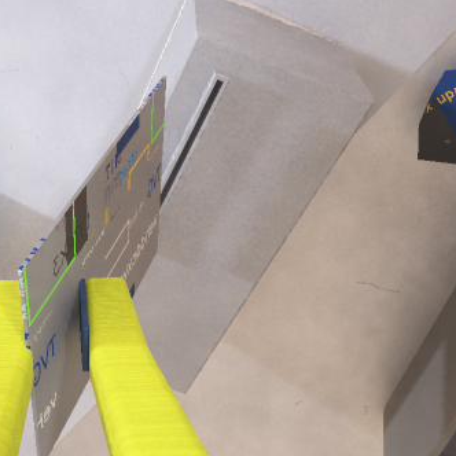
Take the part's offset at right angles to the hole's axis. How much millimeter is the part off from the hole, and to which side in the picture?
4.2 mm to the left
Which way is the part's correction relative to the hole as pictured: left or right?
Right
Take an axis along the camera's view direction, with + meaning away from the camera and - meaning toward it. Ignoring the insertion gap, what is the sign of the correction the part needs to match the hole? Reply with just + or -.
+
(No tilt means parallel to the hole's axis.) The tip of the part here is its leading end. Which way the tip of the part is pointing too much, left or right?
It points too much to the right.
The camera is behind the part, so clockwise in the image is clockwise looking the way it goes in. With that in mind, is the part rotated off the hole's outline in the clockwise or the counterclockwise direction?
It's rotated off in the counterclockwise direction.
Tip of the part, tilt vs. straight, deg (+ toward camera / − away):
4.4°
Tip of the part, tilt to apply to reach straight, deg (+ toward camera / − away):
-4.4°
